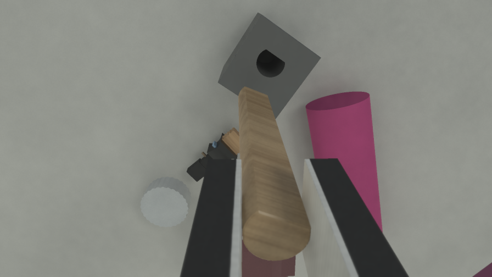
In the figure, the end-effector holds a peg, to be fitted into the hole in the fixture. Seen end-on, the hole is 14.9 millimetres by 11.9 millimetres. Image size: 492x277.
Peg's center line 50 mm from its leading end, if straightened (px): [256, 137]
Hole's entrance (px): [270, 63]
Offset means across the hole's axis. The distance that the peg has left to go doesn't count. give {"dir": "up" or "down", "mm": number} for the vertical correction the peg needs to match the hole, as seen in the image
{"dir": "up", "mm": 13.3}
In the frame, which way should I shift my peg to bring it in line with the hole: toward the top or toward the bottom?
top
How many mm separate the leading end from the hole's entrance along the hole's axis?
Hard to tell when looking along the axis: about 4 to 22 mm. A look from the side would settle it.
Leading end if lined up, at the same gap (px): [273, 70]
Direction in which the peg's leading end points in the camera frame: [-0.03, -0.40, 0.92]
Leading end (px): [252, 98]
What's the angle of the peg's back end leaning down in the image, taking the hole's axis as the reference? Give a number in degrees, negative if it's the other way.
1
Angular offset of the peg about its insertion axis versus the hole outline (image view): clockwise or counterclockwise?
counterclockwise
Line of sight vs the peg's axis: 17°
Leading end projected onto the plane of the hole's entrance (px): [252, 88]
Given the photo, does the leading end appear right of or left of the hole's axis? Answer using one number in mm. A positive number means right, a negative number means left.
-9.6
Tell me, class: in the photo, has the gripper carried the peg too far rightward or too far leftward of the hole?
It has carried it too far leftward.
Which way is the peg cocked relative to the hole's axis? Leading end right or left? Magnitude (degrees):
Left, 2°
